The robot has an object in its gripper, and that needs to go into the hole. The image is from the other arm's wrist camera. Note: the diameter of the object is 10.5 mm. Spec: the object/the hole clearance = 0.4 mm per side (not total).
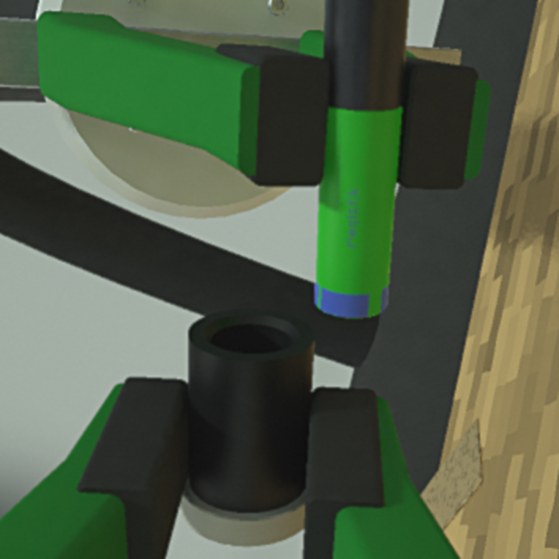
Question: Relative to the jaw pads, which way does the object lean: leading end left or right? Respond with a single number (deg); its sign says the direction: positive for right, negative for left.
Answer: 4
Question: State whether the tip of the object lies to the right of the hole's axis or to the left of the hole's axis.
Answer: right
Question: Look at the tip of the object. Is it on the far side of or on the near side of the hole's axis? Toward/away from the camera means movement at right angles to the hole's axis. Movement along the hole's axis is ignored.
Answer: far side
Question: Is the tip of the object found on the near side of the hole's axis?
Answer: no
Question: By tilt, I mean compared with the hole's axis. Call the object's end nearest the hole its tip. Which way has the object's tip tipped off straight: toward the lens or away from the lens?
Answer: Away from the lens, by 2°.
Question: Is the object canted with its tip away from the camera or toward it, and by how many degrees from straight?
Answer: Tip away from the camera, 2°
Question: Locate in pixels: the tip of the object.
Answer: (350, 304)
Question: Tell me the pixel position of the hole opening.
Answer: (251, 333)
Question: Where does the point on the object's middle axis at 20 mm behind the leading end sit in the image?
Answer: (358, 168)
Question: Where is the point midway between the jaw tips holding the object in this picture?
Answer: (368, 126)
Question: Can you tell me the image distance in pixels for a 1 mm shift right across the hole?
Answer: 7.1
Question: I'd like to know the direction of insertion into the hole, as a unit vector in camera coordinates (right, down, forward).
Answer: [-0.06, 0.91, 0.42]
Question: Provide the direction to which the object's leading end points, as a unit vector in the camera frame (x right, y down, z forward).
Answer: [-0.04, 0.89, 0.45]
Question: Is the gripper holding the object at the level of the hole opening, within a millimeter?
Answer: no
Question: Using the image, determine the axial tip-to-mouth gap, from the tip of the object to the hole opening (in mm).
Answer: 3
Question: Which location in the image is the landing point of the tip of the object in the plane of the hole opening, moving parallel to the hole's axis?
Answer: (349, 325)
